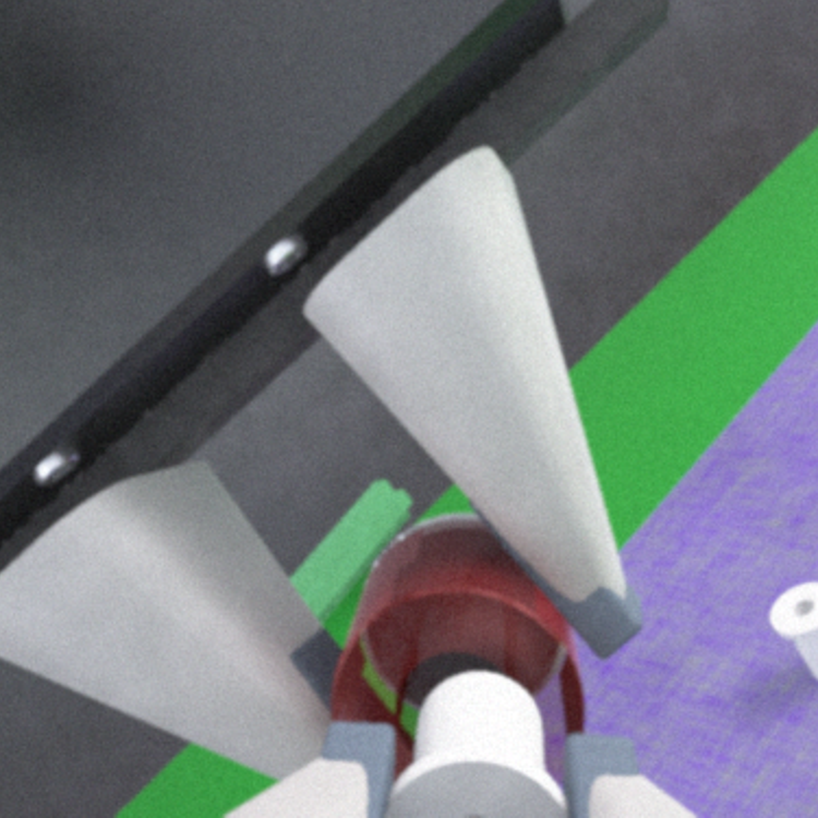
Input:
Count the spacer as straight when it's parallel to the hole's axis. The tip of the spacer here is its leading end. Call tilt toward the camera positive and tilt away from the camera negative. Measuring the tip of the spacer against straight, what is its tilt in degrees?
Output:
+6°
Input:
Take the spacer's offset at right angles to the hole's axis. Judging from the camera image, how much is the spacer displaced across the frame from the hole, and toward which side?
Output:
2.3 mm toward the right
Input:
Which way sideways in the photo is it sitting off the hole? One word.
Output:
right
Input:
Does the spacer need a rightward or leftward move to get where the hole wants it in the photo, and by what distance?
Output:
Leftward, 2.3 mm
